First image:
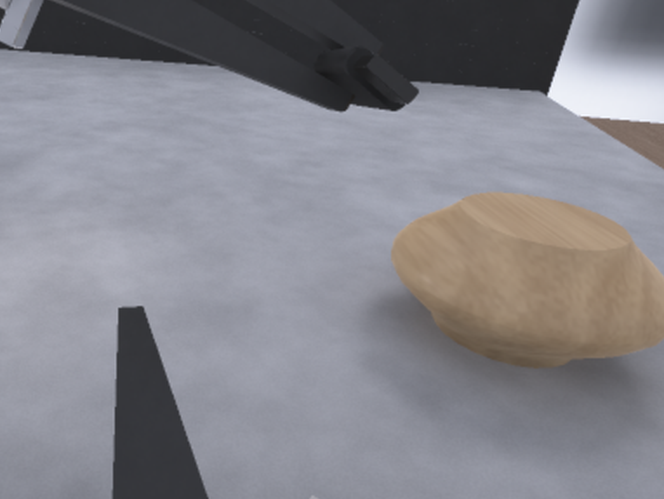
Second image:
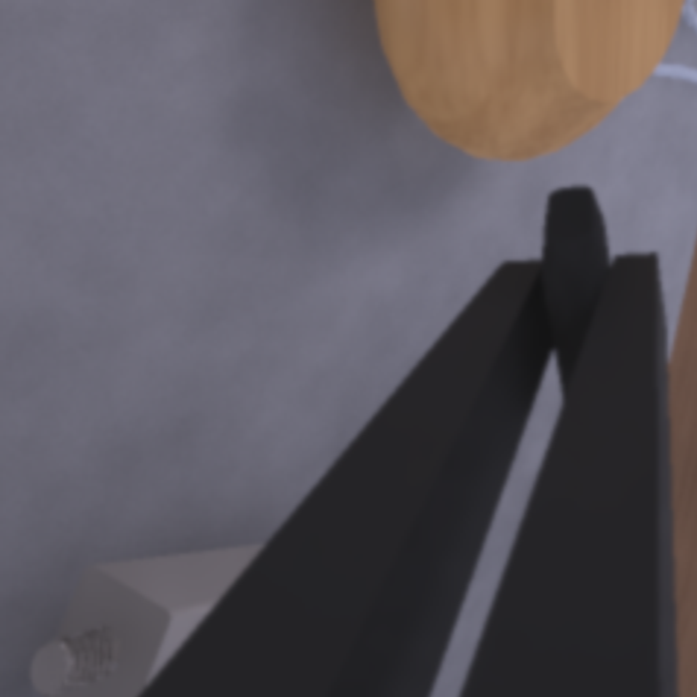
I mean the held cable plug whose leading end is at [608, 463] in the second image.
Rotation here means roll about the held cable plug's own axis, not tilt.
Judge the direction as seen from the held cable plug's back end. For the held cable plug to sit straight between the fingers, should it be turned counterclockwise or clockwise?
clockwise

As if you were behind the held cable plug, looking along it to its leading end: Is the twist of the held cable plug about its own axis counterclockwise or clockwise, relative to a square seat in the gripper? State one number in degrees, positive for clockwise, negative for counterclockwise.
-10

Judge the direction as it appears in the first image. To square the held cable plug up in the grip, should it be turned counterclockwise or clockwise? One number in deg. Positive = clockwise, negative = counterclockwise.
-10
